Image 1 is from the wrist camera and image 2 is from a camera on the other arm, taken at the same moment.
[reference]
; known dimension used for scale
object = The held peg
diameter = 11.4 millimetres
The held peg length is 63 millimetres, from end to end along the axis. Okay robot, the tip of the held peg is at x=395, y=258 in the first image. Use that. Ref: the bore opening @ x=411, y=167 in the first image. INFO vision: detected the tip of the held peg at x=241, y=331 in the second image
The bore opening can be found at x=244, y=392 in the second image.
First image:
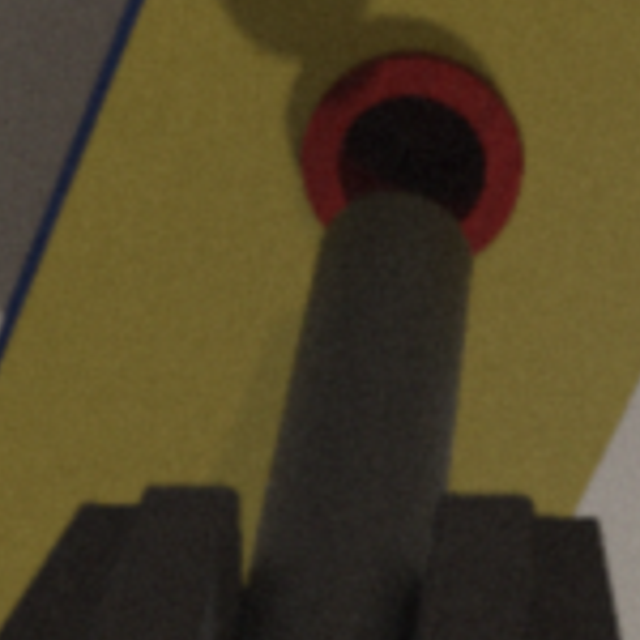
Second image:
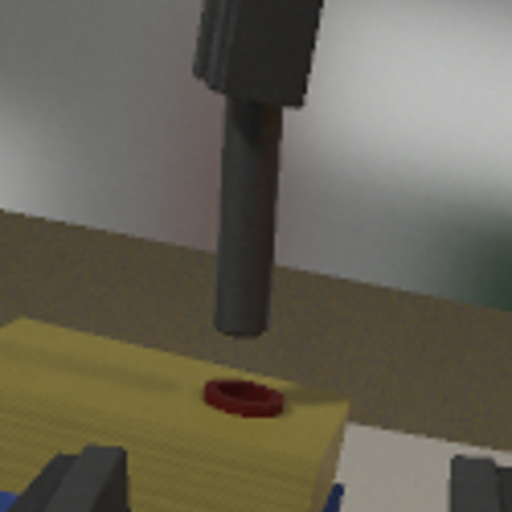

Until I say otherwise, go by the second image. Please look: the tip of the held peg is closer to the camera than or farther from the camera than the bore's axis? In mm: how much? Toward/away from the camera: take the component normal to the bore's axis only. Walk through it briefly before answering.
The second image: tip at x=241, y=331, bore at x=244, y=392
The first image: tip at x=395, y=258, bore at x=411, y=167
Let g be the gap along the axis, d the offset away from the second image's camera, and s the offset to the right in the second image
s ≈ -3.0 mm
In the second image it looks 12.2 mm out along the axis: 0.95 g + 0.3 d = 12.2
In the first image it looks 0.4 mm across the axis (right is positive): -1.0 d + 0.01 s = 0.4
Solving: g = 13.0 mm, d = -0.4 mm
Answer: 0.4 mm closer
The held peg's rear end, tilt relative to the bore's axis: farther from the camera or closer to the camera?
Closer
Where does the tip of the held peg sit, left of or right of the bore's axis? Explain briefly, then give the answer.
Tip at x=241, y=331, bore at x=244, y=392
Gap along the axis ≈ 12.9 mm
Pushed straight in, it lands at x=230, y=389
Its miss has a component of 14.6 px left
Scale that way ≈ 4.82 px/mm
Offset = 14.6 / 4.82 = 3.0 mm
Answer: Left
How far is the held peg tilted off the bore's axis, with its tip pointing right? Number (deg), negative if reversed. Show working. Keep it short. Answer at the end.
Tip at x=241, y=331
30 mm back along its center line: x=249, y=184
If it were straight, that would be at x=267, y=186
The difference has a component of 18.0 px left
At about 5.11 px/mm, that's 18.0 / 5.11 = 3.5 mm
Its rear end leans asin(3.5 / 30) = 7° that way, so its tip points right
Answer: 7
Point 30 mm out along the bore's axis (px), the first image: x=381, y=294
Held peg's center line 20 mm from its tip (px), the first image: x=375, y=385
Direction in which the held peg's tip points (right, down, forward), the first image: [0.02, -0.51, 0.86]
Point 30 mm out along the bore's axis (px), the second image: x=270, y=252
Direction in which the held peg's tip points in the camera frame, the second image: [-0.10, 0.92, 0.37]
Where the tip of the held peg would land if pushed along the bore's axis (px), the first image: x=408, y=205
